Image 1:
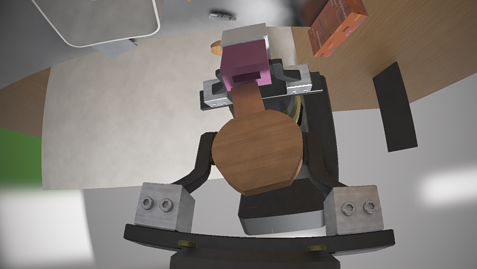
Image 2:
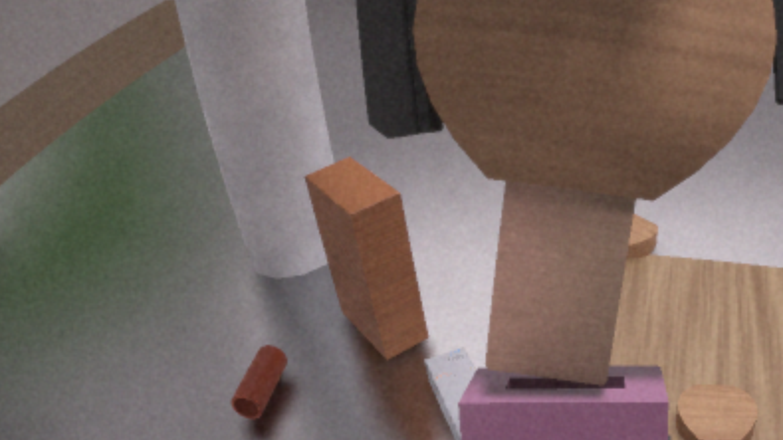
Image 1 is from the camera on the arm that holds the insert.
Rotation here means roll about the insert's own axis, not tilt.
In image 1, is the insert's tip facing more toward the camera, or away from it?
away
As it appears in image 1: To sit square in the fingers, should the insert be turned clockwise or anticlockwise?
clockwise
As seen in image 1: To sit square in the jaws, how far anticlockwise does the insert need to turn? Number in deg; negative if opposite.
-7
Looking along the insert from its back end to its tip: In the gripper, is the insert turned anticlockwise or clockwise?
anticlockwise
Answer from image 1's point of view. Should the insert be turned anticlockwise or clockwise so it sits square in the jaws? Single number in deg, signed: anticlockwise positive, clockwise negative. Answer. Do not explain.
-7
